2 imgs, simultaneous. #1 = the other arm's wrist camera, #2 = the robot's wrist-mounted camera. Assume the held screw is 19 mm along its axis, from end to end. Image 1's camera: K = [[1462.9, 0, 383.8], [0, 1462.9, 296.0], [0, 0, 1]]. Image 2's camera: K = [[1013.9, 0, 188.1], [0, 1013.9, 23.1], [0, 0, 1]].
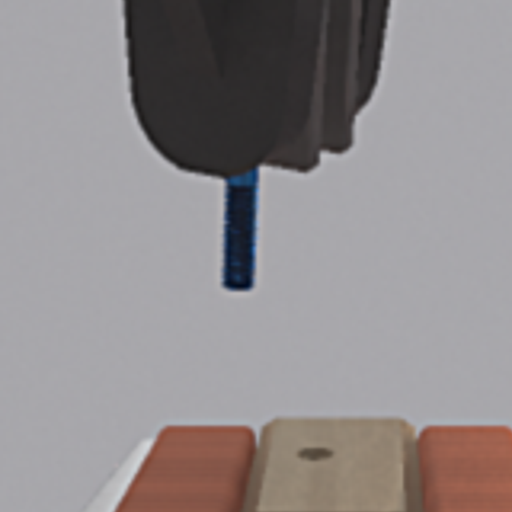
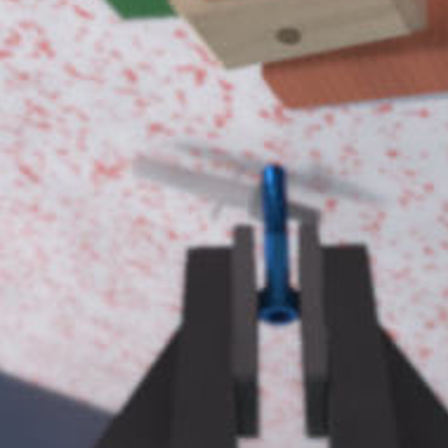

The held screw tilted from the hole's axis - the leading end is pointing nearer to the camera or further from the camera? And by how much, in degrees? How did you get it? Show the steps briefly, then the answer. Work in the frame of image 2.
Leading end at (273, 170)
10 mm back along its center line: (276, 244)
If it were straight, that would be at (267, 249)
The difference has a component of 4.8 px nearer to the camera
At about 4.13 px/mm, that's 4.8 / 4.13 = 1.2 mm
Its tail end leans asin(1.2 / 10) = 7° that way, so its leading end points further from the camera
=> Further, 7°
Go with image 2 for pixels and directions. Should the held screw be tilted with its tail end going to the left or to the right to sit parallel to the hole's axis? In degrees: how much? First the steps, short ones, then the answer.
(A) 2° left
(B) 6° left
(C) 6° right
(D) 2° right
Leading end at (273, 170)
10 mm back along its center line: (276, 244)
If it were straight, that would be at (267, 249)
The difference has a component of 8.8 px to the right
At about 9.13 px/mm, that's 8.8 / 9.13 = 1.0 mm
Its tail end leans asin(1.0 / 10) = 6° that way, so its leading end points to the left
=> B
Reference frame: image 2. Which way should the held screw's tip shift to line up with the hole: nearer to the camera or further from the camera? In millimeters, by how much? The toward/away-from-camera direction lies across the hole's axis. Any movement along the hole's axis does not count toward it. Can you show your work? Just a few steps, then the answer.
Image 2: leading end at (273, 170), hole at (289, 36)
Image 1: leading end at (238, 286), hole at (314, 453)
Let g be the gap along the axis, d the offset away from image 2's camera, and s the offset to the right in image 2
s ≈ -0.4 mm
In image 2 it looks 15.8 mm out along the axis: 0.79 g + 0.62 d = 15.8
In image 1 it looks -6.5 mm across the axis (right is positive): -0.87 d - 0.48 s = -6.5
Solving: g = 14.0 mm, d = 7.7 mm
=> Nearer, 7.7 mm
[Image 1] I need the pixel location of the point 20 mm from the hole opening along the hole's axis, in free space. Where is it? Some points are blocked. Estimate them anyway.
(313, 226)
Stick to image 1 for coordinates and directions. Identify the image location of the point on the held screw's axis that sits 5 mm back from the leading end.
(240, 231)
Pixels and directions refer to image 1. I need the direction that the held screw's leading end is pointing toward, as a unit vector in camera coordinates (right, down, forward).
[-0.07, 0.93, 0.36]
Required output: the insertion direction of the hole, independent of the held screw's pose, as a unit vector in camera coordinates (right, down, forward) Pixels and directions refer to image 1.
[0.00, 0.97, 0.23]
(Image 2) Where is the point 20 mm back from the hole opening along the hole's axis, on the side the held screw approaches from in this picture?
(276, 183)
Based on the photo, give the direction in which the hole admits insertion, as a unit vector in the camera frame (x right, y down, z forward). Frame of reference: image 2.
[0.13, -0.78, 0.62]
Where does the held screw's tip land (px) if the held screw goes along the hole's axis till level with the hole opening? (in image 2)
(282, 73)
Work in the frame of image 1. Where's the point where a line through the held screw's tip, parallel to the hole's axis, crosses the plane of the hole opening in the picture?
(241, 439)
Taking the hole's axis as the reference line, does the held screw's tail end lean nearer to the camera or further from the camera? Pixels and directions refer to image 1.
Nearer
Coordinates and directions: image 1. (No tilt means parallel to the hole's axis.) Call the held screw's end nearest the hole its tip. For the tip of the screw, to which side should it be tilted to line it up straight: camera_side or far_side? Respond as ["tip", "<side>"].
["tip", "camera_side"]
